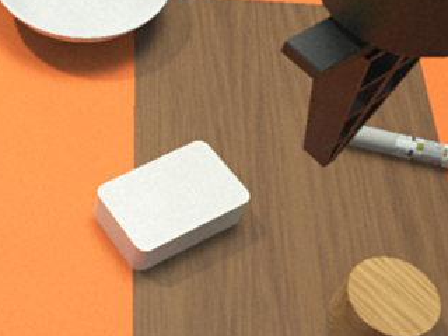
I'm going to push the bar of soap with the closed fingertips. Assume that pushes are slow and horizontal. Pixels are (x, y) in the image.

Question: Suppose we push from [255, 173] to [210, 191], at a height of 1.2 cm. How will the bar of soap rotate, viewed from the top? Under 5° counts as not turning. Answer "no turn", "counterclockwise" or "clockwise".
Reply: no turn
